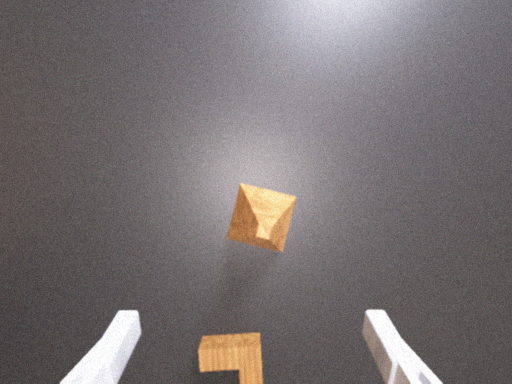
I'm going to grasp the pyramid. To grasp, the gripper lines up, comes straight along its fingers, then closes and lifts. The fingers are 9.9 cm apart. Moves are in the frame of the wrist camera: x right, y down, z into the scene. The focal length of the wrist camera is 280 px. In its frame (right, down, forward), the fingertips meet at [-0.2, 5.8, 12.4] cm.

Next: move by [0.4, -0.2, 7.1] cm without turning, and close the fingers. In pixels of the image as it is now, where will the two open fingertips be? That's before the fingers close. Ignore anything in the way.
[187, 272] and [329, 272]

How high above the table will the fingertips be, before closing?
1.9 cm

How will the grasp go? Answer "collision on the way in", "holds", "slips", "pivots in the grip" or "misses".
misses

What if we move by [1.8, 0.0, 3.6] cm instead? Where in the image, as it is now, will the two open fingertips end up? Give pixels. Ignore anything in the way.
[198, 292] and [370, 292]

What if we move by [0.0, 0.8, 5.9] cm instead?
[177, 291] and [328, 291]
